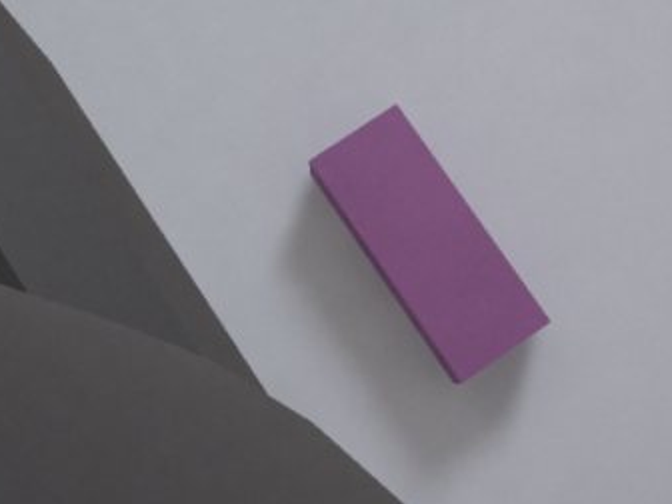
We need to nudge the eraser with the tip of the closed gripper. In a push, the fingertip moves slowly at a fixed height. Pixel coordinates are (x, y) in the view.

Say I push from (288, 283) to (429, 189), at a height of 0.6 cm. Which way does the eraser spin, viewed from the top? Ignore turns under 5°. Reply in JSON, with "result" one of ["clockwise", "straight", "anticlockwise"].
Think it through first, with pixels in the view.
In the view, it goes mostly right.
The center of mass is at (425, 244).
The push's line passes above the center of mass.
Pushing right, above the center of mass, turns it clockwise.
Answer: {"result": "clockwise"}
